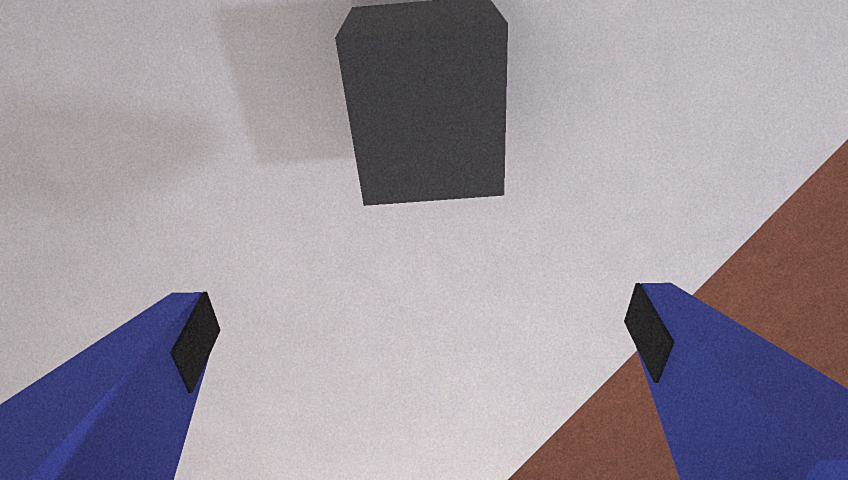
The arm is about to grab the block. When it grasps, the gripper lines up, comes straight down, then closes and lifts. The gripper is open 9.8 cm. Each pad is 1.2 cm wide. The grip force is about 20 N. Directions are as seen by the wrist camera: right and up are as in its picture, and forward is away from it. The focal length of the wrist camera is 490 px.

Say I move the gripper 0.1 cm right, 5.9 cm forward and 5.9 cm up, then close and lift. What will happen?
The fingers miss it, and close on air.
